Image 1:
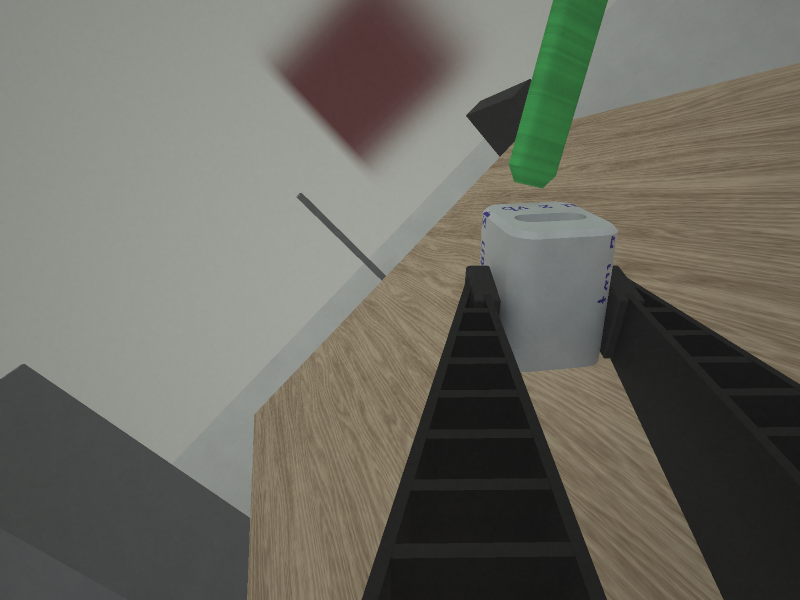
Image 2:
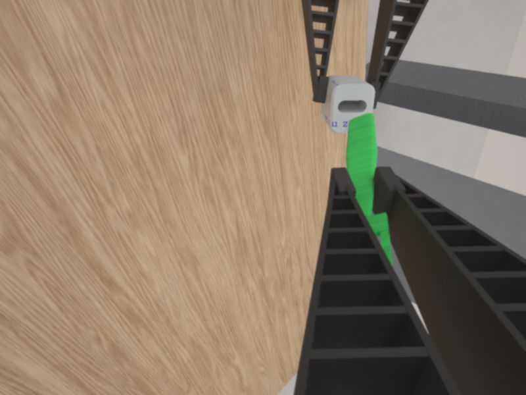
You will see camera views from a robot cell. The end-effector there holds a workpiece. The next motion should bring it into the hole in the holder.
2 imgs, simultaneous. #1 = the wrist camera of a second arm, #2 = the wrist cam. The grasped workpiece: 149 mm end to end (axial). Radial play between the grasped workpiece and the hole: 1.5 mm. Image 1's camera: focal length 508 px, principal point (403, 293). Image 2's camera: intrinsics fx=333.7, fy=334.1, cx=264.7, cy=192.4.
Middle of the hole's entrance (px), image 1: (550, 217)
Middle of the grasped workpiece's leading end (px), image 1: (528, 185)
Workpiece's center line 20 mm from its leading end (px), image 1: (550, 107)
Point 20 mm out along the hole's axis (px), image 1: (558, 137)
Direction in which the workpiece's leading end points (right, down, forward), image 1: [-0.22, 0.94, 0.26]
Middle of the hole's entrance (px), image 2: (352, 106)
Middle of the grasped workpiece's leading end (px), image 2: (361, 117)
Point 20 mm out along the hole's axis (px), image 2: (360, 114)
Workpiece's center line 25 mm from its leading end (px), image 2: (361, 132)
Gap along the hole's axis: 8 mm
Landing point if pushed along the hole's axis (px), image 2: (358, 114)
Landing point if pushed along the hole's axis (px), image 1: (526, 213)

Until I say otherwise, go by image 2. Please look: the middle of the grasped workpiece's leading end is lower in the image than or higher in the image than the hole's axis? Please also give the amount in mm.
5 mm lower

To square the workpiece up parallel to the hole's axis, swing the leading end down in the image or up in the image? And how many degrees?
5° down

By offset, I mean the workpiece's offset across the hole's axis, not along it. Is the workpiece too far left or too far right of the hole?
right

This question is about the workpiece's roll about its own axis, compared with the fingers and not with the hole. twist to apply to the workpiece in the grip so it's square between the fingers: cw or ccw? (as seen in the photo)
cw

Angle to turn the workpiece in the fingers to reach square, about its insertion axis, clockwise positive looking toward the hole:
+25°

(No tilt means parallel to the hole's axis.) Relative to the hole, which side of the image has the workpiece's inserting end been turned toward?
Right

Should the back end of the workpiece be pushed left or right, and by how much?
Right, 14°

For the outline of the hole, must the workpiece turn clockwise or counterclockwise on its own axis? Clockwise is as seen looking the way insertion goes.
Clockwise

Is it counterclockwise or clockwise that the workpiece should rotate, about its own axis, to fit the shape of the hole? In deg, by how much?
25° clockwise
